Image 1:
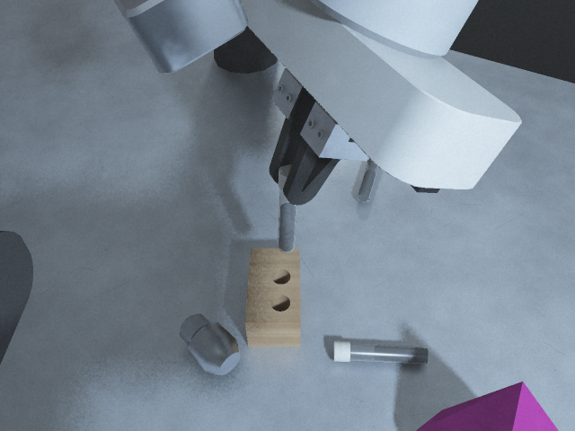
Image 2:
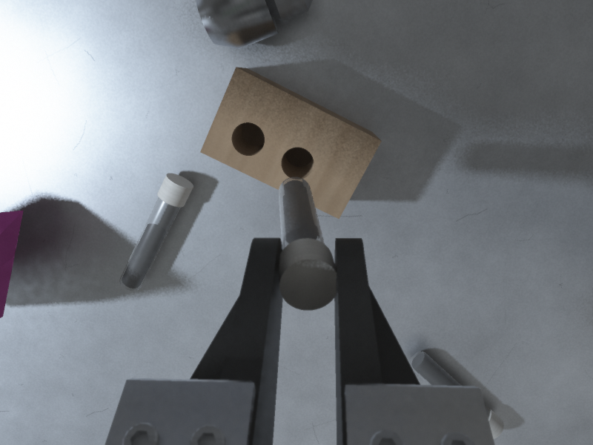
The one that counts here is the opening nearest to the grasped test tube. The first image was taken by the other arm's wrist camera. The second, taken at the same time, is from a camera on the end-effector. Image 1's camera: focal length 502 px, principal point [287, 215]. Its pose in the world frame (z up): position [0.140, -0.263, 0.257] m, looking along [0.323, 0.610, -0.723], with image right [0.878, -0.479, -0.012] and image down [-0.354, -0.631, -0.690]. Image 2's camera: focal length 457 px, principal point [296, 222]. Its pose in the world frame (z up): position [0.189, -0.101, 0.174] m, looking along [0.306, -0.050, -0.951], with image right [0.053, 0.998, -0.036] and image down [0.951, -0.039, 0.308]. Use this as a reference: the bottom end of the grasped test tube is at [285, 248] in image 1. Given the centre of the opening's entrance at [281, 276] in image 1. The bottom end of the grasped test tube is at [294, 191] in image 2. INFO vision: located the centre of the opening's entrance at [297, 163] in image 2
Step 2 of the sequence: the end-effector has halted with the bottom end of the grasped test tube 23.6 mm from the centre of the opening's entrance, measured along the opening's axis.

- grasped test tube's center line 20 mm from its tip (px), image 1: [287, 219]
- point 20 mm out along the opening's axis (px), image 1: [280, 254]
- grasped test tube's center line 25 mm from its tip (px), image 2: [300, 227]
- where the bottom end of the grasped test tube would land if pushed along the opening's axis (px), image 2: [297, 173]
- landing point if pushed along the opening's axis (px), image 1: [286, 274]

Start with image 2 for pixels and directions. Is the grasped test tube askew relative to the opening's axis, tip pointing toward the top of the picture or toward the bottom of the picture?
up

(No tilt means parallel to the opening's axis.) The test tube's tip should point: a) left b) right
b

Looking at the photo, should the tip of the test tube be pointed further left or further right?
It should be pointed further right.

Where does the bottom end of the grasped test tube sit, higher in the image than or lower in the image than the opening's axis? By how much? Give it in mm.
3.4 mm lower

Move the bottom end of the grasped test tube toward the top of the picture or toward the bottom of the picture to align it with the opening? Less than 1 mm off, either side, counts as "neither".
up

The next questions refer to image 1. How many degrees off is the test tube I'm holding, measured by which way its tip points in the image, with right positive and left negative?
-3°

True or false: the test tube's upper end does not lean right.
false
